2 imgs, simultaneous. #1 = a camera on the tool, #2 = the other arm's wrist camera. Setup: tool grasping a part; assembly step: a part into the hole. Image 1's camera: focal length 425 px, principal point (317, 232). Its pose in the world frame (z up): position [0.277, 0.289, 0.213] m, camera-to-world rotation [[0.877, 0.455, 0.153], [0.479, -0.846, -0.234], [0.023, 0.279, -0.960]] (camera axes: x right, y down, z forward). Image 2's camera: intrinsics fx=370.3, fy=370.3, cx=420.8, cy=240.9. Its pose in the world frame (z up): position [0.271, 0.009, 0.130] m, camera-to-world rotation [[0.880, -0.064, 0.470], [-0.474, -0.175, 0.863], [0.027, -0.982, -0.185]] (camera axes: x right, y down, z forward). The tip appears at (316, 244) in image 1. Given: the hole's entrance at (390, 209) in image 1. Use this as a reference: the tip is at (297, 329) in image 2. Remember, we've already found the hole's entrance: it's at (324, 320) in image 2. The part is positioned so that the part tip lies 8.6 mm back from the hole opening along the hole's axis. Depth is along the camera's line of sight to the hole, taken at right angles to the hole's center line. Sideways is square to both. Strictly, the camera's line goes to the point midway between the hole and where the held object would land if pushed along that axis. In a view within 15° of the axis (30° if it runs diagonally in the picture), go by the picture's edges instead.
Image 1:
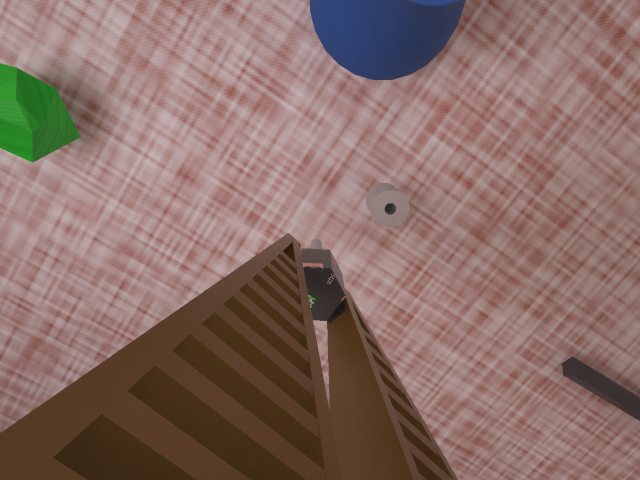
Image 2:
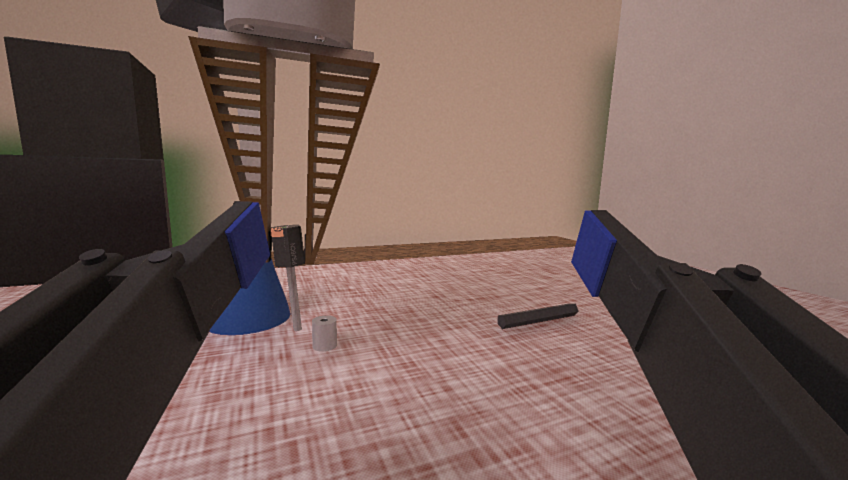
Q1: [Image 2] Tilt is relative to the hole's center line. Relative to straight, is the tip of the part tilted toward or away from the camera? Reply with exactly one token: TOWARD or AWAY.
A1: TOWARD

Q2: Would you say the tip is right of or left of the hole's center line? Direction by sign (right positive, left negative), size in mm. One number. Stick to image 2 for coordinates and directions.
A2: -17.4

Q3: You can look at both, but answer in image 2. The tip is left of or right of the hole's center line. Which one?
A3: Left

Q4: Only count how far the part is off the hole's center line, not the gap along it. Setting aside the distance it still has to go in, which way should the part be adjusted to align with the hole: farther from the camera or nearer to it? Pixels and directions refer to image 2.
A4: Farther

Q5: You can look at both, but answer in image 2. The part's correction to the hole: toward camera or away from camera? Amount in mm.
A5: Away from camera, 33.2 mm.

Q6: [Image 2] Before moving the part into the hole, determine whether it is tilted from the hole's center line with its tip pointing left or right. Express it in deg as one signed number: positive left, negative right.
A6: -4

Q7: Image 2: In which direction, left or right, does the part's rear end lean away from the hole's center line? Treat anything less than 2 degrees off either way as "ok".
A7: Left
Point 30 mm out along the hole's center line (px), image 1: (404, 226)
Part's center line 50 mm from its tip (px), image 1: (314, 278)
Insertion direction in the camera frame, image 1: [-0.02, -0.28, 0.96]
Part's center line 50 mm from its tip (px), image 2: (288, 252)
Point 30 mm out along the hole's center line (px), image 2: (323, 280)
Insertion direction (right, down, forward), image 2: [-0.03, 0.98, 0.18]
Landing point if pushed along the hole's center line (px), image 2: (298, 342)
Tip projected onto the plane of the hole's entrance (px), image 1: (316, 238)

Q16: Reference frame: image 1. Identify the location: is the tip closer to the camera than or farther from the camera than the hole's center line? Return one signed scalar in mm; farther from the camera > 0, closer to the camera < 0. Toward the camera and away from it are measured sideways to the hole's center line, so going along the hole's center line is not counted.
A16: 0.0
